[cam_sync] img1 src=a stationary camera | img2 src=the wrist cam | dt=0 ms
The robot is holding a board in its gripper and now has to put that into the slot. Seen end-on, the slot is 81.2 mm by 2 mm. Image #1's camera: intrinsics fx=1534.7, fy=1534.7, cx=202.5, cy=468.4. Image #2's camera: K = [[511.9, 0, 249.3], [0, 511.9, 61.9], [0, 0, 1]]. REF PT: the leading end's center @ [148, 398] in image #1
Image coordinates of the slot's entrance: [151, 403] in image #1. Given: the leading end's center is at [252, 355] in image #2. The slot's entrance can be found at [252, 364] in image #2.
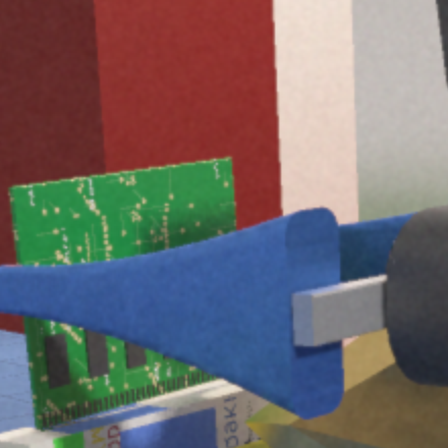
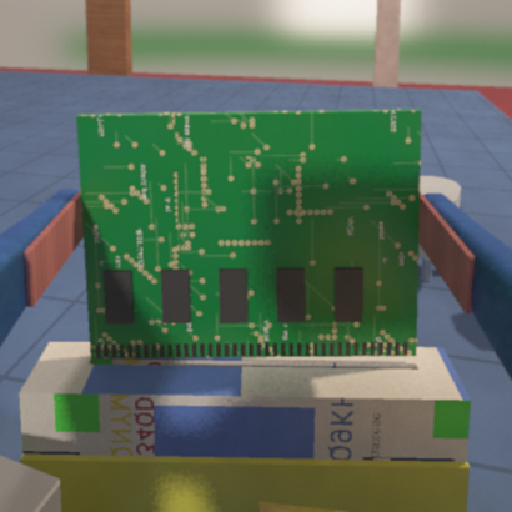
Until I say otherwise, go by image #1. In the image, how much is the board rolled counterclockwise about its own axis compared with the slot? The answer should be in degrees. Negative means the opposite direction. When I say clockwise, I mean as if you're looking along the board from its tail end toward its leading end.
0

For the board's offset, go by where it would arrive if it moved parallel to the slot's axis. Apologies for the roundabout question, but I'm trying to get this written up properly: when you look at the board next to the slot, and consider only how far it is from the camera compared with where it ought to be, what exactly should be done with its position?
Move it closer to the camera

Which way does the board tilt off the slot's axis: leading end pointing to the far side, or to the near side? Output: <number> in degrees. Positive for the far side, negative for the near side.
1

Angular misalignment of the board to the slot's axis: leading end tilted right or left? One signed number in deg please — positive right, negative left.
1

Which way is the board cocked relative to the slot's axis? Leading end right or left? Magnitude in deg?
1° right
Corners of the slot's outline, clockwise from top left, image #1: [42, 429], [243, 379], [248, 379], [47, 430]
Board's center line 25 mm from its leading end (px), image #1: [140, 309]
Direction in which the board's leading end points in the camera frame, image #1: [0.08, 0.97, 0.24]
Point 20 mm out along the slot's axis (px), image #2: [253, 288]
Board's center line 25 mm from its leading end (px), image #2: [250, 261]
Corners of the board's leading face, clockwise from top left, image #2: [99, 354], [407, 352], [409, 356], [97, 359]
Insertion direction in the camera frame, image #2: [-0.01, 0.99, 0.13]
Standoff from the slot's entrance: 1 mm
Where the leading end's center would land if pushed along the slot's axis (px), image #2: [252, 360]
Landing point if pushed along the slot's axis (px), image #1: [148, 402]

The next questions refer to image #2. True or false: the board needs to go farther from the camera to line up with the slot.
False
